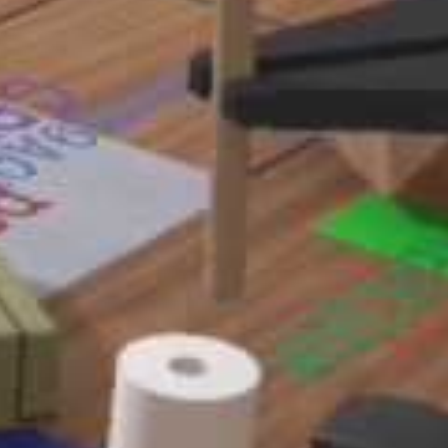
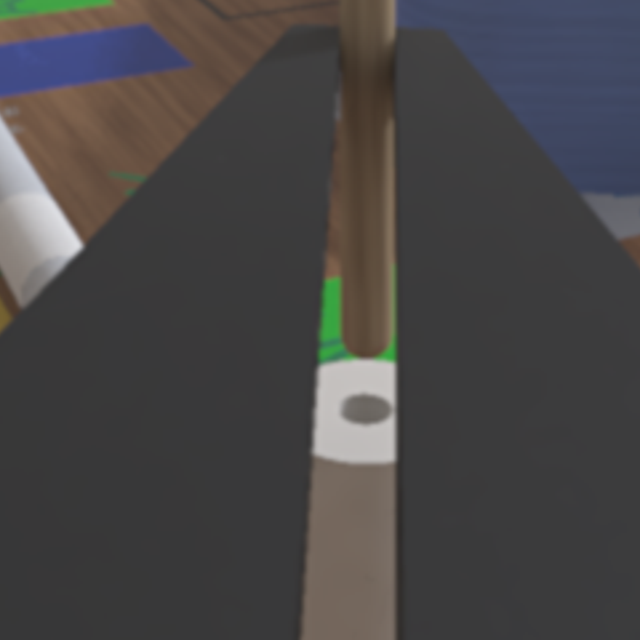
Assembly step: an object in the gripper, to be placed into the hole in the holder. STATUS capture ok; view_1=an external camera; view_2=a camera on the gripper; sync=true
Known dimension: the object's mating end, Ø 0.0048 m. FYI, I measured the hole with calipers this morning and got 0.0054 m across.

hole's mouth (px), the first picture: (188, 366)
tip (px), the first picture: (224, 300)
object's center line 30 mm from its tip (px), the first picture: (232, 77)
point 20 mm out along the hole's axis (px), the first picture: (205, 218)
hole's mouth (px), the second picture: (365, 409)
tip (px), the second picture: (366, 356)
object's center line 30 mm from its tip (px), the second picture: (367, 42)
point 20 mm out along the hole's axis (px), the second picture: (370, 224)
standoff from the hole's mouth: 8 mm
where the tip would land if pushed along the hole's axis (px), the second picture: (364, 433)
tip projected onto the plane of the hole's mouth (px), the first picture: (217, 361)
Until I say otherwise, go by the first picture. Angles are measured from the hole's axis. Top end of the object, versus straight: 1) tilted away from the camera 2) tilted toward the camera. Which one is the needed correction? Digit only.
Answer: 1
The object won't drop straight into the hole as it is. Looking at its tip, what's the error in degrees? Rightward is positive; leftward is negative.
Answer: +4°
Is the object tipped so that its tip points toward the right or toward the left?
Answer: Its tip points toward the right.
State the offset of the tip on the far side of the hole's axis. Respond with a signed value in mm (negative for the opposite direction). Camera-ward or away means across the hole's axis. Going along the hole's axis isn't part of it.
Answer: +2
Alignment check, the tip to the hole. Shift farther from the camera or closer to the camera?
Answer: closer
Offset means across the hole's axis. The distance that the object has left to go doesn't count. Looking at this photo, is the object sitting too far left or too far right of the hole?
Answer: It's sitting too far right.
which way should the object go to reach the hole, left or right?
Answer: left
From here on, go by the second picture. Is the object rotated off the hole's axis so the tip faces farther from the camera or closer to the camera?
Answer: closer
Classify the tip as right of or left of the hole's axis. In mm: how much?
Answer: 0 mm
